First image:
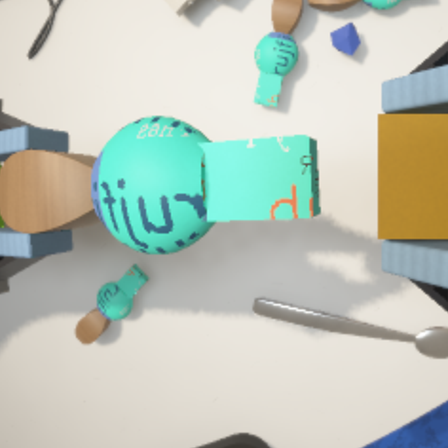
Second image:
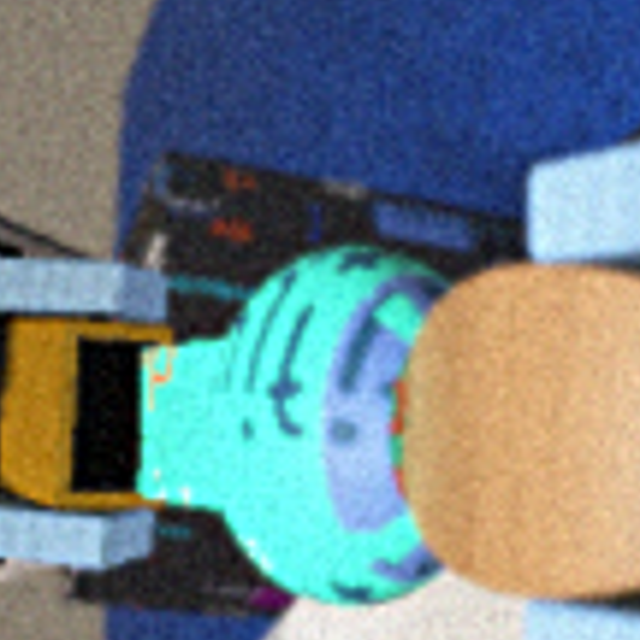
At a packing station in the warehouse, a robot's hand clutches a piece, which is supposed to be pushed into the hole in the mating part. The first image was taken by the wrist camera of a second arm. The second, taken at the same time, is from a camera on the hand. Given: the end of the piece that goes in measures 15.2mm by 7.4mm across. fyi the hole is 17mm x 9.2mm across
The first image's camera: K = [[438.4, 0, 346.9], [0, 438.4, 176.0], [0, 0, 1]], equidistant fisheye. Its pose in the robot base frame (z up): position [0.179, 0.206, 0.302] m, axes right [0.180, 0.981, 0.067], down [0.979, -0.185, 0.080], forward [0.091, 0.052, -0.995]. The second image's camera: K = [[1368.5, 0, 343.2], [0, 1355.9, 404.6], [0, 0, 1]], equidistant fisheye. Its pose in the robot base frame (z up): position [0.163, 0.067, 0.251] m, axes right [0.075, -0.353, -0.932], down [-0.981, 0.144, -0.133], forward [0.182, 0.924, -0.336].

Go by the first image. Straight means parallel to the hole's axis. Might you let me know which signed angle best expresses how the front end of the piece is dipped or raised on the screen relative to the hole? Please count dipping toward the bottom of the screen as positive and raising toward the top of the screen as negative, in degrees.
-3°

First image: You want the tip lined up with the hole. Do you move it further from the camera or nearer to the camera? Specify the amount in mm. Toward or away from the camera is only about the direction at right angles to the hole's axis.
nearer, 1.8 mm

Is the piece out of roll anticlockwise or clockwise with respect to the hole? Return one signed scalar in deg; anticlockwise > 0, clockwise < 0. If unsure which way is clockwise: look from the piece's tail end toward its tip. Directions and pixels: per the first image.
+1

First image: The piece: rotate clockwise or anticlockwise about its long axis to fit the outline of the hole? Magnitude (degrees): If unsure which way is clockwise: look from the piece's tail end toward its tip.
clockwise, 1 degree

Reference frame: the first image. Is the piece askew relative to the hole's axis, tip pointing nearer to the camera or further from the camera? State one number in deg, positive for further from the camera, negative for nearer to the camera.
0
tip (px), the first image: (315, 176)
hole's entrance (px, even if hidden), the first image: (379, 176)
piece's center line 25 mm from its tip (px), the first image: (196, 183)
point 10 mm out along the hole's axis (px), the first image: (325, 176)
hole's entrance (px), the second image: (114, 416)
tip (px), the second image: (172, 423)
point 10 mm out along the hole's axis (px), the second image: (148, 421)
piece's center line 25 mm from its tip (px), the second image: (289, 426)
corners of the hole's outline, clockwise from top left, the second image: (80, 337), (156, 343), (147, 491), (71, 490)
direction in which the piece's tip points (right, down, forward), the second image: [-0.52, 0.00, 0.85]
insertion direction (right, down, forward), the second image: [-0.51, -0.05, 0.86]
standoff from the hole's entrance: 12.3 mm
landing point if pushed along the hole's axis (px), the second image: (128, 416)
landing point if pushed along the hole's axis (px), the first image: (380, 176)
